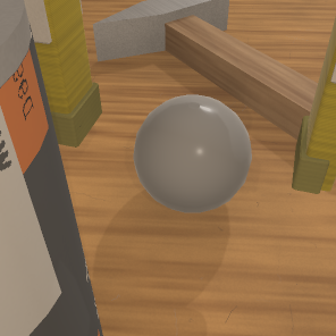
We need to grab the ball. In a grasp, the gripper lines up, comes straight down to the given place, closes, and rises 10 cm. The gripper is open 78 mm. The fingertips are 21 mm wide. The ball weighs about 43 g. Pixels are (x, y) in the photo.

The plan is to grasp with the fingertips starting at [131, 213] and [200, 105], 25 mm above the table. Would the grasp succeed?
Yes.
